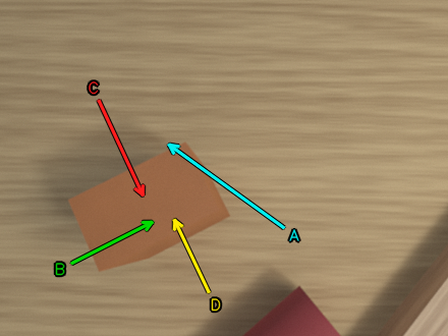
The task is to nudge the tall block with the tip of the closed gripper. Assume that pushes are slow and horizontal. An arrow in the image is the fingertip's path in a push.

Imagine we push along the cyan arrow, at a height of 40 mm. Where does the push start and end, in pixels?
From (283, 227) to (169, 144)

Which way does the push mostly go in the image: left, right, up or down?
left

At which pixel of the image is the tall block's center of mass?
(164, 209)

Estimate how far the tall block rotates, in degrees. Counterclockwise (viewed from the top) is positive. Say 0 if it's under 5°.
61
